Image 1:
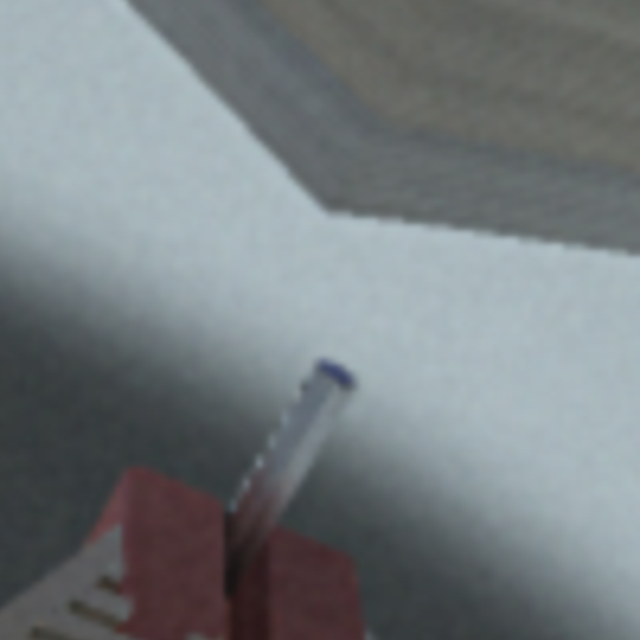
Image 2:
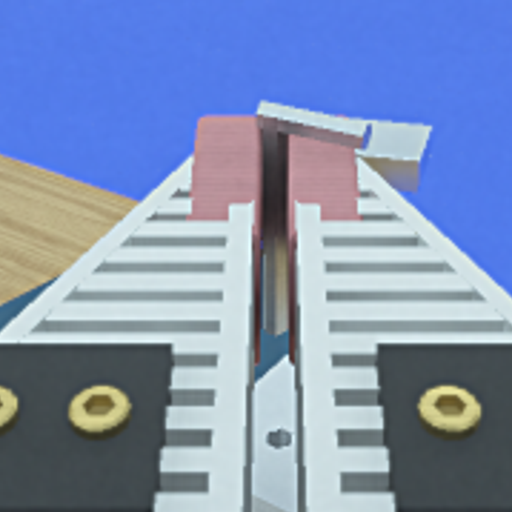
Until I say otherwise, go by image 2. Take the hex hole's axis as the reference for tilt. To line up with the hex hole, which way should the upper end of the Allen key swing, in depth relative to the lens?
Away from the lens

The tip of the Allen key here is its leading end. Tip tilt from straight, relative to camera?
6° away from the camera.
